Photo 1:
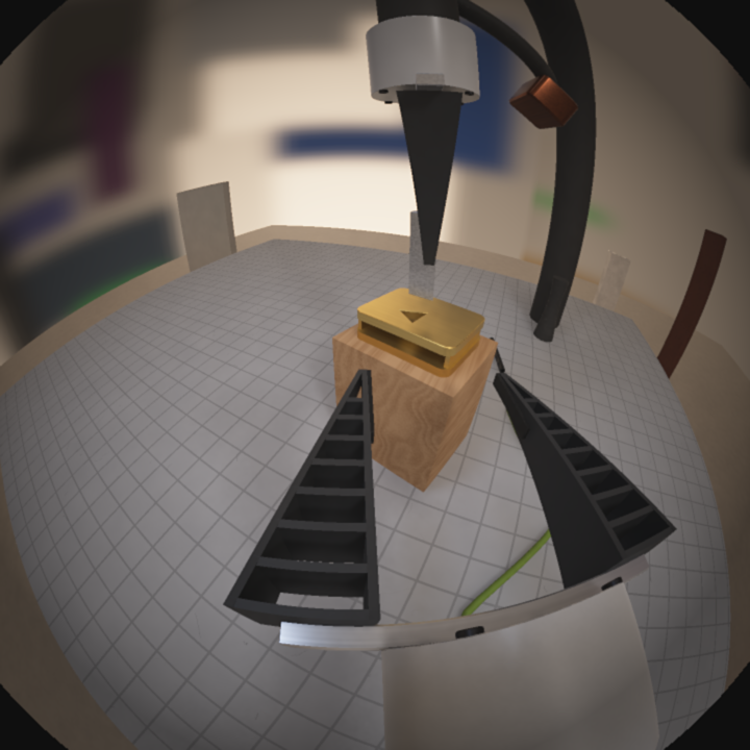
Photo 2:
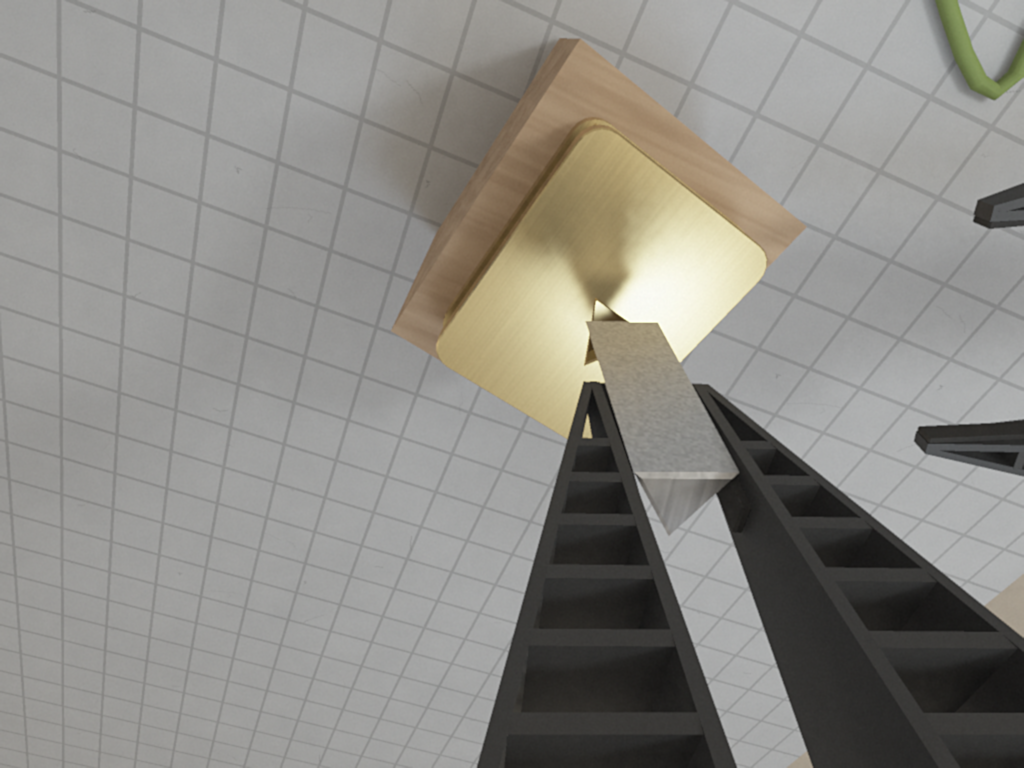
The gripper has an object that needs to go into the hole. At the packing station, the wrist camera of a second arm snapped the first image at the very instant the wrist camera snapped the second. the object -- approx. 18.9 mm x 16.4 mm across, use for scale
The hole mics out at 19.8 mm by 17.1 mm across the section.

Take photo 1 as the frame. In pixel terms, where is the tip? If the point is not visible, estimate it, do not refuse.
(424, 295)
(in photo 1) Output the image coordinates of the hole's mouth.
(413, 314)
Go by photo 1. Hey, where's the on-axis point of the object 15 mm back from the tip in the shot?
(425, 275)
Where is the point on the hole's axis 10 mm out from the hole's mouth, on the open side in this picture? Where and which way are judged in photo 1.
(414, 302)
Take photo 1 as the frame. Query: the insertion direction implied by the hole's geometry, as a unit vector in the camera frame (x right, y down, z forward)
[-0.02, 0.78, 0.62]
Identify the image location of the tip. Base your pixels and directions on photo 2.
(618, 338)
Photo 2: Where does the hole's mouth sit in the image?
(610, 335)
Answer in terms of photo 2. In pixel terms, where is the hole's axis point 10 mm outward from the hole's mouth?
(615, 350)
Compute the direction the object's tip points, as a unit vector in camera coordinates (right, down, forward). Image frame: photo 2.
[-0.03, -0.56, 0.83]
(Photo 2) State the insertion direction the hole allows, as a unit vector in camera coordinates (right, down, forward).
[0.04, -0.51, 0.86]
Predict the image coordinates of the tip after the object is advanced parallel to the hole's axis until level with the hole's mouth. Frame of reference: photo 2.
(610, 314)
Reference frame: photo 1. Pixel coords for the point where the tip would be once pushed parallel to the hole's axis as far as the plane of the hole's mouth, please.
(421, 315)
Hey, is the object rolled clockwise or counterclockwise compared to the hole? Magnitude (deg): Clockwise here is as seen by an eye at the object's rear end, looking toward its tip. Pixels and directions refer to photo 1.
32° counterclockwise
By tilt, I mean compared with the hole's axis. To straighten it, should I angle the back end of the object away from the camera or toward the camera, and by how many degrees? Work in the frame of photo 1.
Away from the camera, 4 degrees
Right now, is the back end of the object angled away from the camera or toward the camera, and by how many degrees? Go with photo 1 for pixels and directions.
Toward the camera, 4 degrees
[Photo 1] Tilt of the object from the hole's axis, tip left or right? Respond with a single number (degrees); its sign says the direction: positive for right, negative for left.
+3
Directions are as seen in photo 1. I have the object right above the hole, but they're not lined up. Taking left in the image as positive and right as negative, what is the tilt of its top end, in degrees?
3°
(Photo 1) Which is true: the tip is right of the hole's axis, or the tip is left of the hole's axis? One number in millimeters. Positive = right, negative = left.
+6
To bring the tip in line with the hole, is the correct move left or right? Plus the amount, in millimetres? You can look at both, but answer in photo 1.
6 mm left
